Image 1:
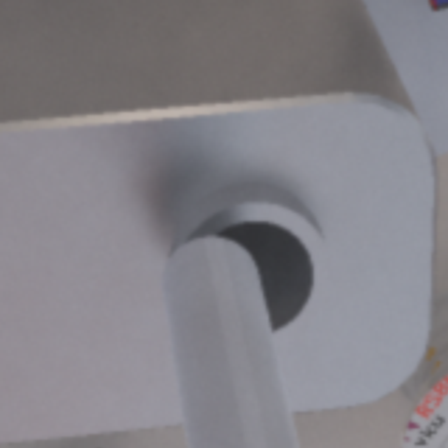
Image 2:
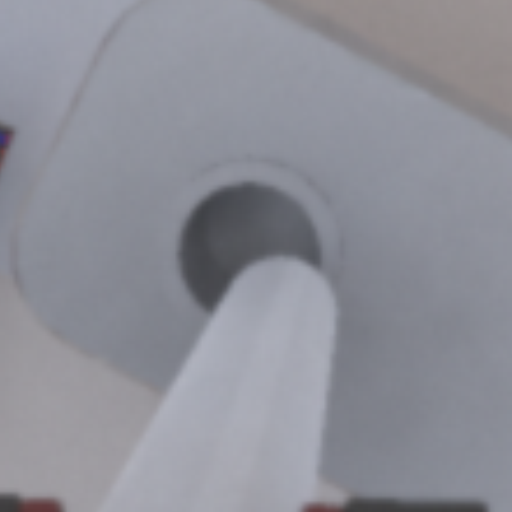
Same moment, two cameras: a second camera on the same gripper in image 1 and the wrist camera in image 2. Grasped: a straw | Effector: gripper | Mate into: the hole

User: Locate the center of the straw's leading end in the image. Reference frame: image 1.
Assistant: [210, 283]
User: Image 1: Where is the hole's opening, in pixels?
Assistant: [253, 280]
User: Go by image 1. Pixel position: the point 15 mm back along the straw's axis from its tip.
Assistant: [225, 361]
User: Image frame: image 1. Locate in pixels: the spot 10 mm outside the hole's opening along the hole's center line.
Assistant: [265, 326]
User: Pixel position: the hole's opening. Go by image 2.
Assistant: [249, 254]
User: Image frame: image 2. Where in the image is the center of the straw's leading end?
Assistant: [280, 313]
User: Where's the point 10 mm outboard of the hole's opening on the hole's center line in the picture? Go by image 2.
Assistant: [241, 266]
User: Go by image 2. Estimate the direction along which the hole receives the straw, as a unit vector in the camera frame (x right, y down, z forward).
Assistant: [0.05, -0.24, 0.97]
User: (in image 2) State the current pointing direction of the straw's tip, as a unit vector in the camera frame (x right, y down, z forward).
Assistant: [0.03, -0.21, 0.98]
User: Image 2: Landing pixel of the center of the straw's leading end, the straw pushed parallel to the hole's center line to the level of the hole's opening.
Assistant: [283, 306]
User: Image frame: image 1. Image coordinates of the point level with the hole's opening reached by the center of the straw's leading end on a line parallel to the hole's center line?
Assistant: [205, 260]
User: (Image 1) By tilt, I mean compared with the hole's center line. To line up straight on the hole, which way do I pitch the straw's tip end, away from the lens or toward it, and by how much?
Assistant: Away from the lens, 2°
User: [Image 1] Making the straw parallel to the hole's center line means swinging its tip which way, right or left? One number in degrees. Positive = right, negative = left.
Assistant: -1
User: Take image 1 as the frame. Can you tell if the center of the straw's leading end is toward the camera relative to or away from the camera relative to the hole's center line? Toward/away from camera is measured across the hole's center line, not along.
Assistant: toward
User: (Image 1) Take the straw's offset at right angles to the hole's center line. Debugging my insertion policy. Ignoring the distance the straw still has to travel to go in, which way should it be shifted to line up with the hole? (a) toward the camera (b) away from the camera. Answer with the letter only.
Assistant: b
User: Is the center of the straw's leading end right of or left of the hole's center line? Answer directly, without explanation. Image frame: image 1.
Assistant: left
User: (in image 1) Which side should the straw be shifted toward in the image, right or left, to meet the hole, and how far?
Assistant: Right, 4.6 mm
